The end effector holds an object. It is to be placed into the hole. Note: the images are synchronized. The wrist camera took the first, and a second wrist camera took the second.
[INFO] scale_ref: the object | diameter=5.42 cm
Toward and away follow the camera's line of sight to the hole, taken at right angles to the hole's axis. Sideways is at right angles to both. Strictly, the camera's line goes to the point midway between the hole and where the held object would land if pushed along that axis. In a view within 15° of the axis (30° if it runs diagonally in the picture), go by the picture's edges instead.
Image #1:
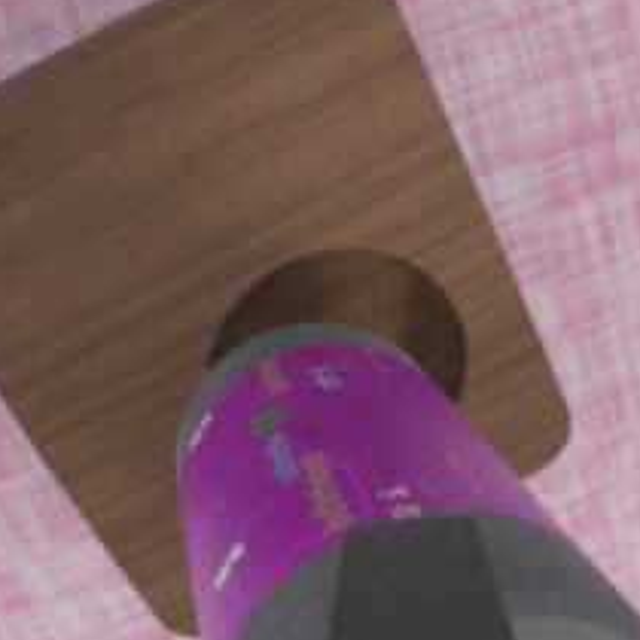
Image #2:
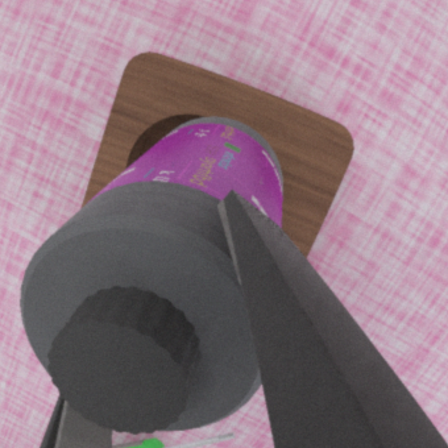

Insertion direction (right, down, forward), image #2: [0.18, -0.34, 0.92]
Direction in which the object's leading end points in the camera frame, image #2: [0.25, -0.43, 0.87]
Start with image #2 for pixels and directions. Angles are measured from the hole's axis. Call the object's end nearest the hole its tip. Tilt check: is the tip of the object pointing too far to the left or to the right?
right
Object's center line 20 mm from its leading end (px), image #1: [330, 490]
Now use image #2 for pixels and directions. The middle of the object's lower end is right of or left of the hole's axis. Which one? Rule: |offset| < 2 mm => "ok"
Right
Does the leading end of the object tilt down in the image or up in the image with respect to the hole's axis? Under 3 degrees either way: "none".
Up
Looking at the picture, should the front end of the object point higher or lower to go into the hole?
lower
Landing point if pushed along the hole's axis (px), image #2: [217, 176]
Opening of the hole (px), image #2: [187, 177]
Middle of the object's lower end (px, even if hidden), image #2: [215, 181]
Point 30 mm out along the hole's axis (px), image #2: [178, 192]
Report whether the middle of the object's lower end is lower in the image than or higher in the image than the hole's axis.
Higher
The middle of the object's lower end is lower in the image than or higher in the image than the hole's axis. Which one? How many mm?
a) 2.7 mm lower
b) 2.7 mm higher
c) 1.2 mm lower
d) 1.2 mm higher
d
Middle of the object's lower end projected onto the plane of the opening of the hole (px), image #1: [299, 421]
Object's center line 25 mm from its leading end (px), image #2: [205, 202]
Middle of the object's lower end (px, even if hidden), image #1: [311, 450]
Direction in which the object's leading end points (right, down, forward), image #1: [-0.22, -0.17, 0.96]
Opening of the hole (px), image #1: [340, 375]
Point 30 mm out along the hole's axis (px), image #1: [375, 444]
